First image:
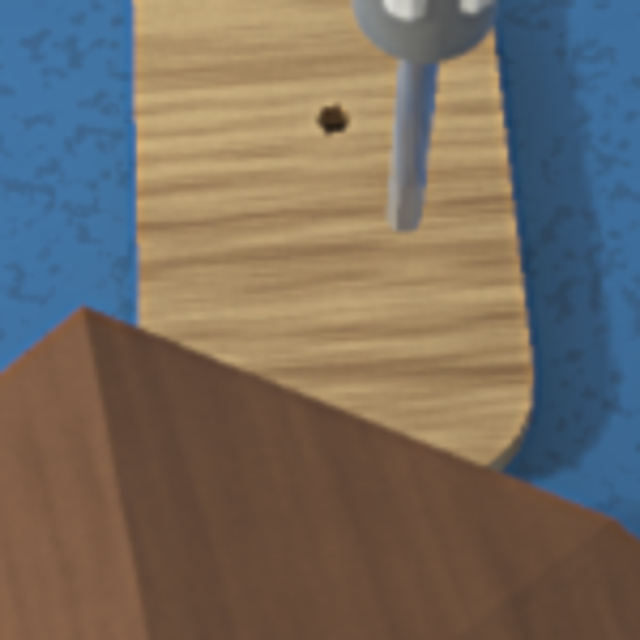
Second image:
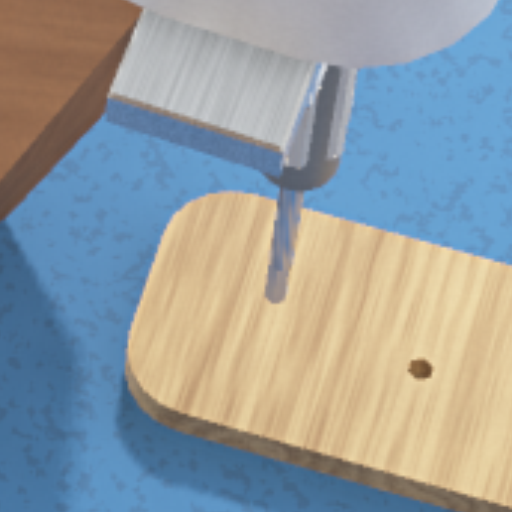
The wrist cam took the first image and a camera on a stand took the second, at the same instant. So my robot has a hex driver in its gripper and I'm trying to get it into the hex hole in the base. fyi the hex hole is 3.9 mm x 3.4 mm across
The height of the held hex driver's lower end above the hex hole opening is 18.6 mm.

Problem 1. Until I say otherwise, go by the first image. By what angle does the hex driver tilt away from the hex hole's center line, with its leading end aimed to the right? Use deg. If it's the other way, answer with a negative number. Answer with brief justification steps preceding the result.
Leading end at (403, 220)
30 mm back along its center line: (419, 59)
If it were straight, that would be at (390, 62)
The difference has a component of 29.0 px to the right
At about 12.09 px/mm, that's 29.0 / 12.09 = 2.4 mm
Its back end leans asin(2.4 / 30) = 5° that way, so its leading end points to the left
Answer: -5
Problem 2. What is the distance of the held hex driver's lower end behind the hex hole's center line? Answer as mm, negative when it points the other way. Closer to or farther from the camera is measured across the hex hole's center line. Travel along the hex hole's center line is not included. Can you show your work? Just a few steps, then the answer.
The first image: leading end at (403, 220), hex hole at (333, 119)
The second image: leading end at (275, 294), hex hole at (420, 369)
Let g be the gap along the axis, d the offset away from the first image's camera, and s the offset to the right in the first image
s ≈ 5.9 mm
In the first image it looks -10.4 mm out along the axis: 0.48 g + 0.88 d - 0.02 s = -10.4
In the second image it looks 5.5 mm out along the axis: 0.54 g - 0.02 d - 0.84 s = 5.5
Solving: g = 18.6 mm, d = -21.8 mm
Answer: -21.8
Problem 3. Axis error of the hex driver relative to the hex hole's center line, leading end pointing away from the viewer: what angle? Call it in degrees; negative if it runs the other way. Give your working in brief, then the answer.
Leading end at (403, 220)
30 mm back along its center line: (419, 59)
If it were straight, that would be at (390, 62)
The difference has a component of 0.0 px away from the viewer
At about 10.42 px/mm, that's 0.0 / 10.42 = 0.0 mm
Its back end leans asin(0.0 / 30) = 0° that way
Answer: 0
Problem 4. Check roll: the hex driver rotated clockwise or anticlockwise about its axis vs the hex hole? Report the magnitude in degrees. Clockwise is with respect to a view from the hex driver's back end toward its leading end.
Unclear from this view: probably between 24° clockwise and 8° anticlockwise. A closer look or another angle would help.
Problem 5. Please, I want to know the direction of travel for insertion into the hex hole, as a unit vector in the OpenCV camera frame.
[0.11, 0.49, 0.87]
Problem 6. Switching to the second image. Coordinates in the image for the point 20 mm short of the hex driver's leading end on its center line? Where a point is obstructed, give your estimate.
(286, 224)
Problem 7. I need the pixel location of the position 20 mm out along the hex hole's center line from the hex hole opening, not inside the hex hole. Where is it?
(437, 293)
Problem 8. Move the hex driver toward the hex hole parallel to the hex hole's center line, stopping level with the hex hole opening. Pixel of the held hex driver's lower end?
(263, 364)
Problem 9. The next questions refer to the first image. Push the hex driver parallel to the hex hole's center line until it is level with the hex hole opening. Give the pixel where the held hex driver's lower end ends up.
(410, 298)
